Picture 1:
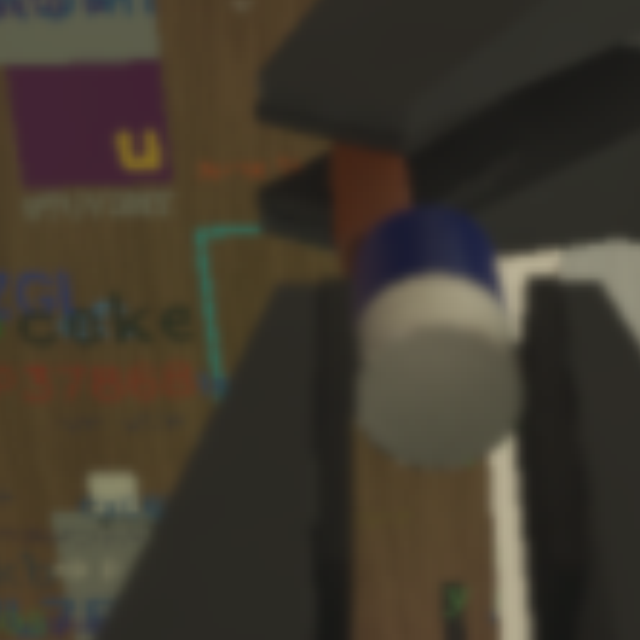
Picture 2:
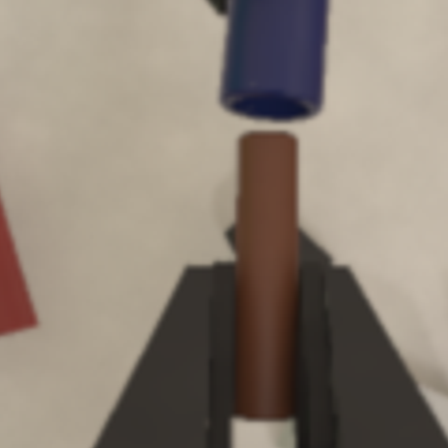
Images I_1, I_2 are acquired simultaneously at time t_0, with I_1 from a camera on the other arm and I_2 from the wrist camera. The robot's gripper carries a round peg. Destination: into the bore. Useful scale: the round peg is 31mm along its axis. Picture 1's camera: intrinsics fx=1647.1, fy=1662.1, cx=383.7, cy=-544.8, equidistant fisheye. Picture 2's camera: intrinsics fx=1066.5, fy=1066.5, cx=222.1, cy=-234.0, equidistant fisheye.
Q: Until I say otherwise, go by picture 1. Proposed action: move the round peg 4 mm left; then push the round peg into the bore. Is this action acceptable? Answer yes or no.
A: No. That move goes the wrong way. Swing the round peg's tail end 4° to the far side, pivoting on its leading end. Move the round peg 4 mm right. Then push it straight in.
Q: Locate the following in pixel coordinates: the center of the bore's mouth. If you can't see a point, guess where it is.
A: (426, 269)
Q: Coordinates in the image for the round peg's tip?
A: (378, 259)
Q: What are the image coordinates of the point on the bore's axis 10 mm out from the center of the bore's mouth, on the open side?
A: (421, 227)
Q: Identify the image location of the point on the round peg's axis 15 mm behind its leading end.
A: (370, 188)
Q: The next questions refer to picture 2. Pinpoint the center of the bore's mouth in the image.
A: (270, 108)
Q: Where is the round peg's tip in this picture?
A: (267, 135)
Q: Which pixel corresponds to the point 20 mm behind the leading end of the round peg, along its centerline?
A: (265, 320)
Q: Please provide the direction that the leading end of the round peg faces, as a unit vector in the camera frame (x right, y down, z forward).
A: [0.02, -0.84, 0.54]
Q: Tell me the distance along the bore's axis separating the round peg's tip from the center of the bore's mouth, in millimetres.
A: 2
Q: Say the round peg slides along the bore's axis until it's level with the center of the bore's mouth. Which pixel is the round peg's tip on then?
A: (269, 118)
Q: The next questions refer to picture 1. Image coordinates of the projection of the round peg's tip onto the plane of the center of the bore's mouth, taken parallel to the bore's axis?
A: (378, 268)
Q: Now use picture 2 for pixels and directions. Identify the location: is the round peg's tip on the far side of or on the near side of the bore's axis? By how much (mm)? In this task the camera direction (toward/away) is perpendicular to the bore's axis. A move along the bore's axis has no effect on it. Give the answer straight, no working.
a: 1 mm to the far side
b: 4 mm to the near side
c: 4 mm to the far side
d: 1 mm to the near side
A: c
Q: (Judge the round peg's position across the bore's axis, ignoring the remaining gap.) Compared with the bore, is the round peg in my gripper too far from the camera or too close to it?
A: It's too far from the camera.
